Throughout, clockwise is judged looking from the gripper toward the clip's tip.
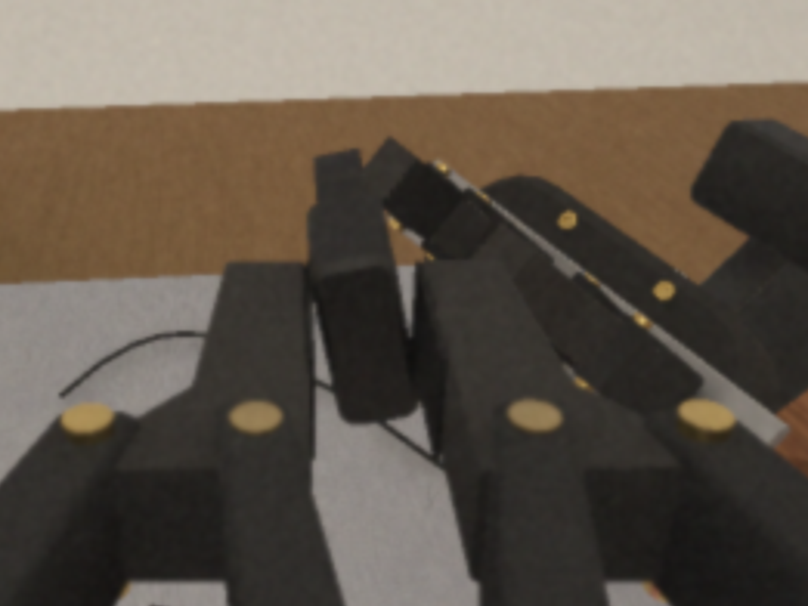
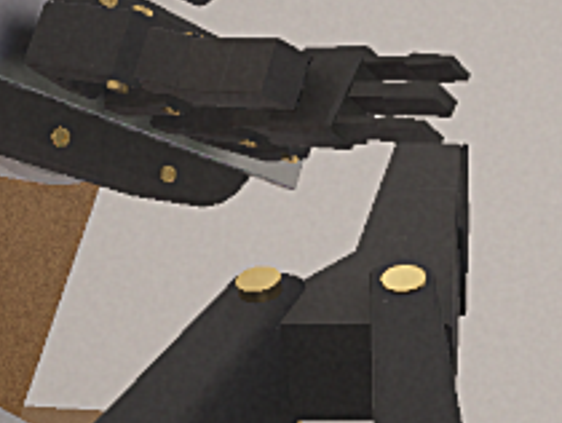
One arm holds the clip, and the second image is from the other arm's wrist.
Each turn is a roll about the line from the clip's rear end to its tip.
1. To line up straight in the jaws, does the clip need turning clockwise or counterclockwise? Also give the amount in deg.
clockwise, 12°
